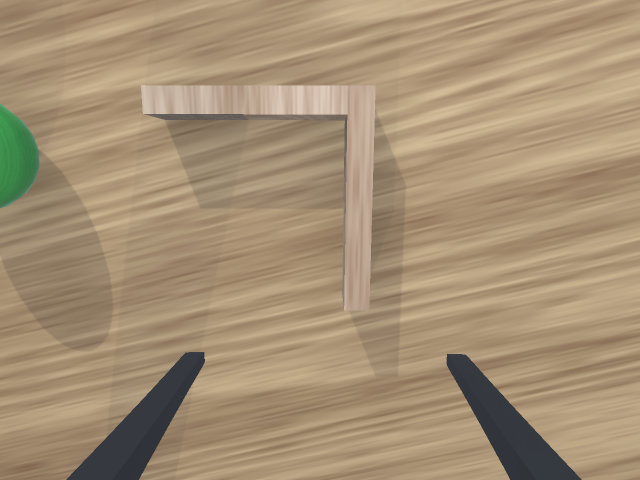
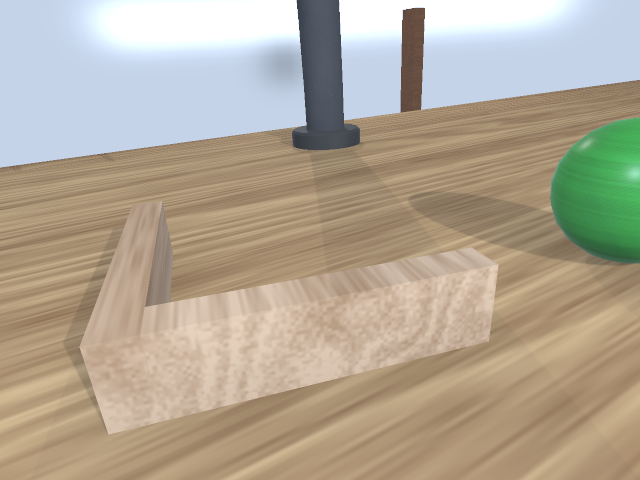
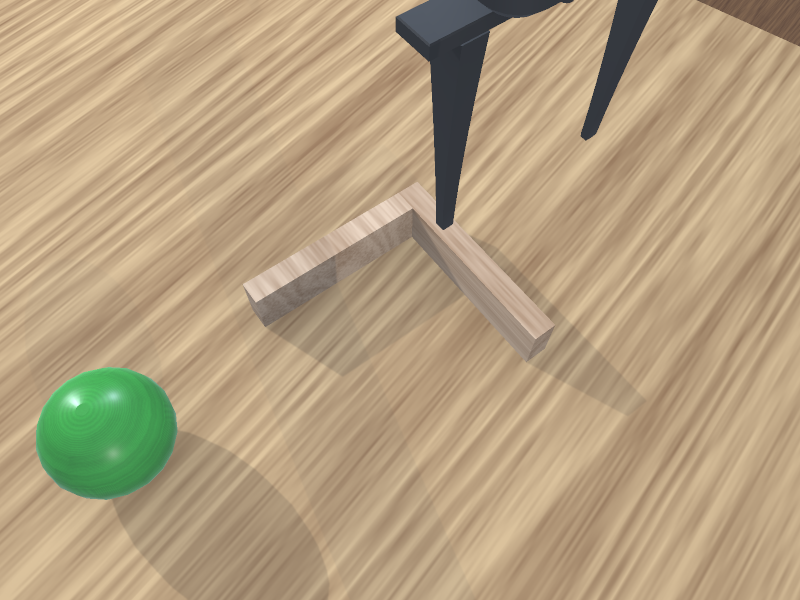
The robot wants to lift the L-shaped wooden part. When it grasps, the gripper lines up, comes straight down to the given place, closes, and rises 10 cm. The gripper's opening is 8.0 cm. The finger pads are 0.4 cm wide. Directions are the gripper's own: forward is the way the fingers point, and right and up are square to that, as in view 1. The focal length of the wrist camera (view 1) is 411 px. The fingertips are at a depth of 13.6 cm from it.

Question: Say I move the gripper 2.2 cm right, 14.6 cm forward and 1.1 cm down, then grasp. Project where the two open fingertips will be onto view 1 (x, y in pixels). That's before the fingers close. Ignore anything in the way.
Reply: (298, 273) and (415, 273)

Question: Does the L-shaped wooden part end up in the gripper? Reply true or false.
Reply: true

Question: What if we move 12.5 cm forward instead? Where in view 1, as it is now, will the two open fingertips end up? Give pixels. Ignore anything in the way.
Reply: (262, 264) and (389, 265)

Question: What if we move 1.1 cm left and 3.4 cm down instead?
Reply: (179, 448) and (409, 451)
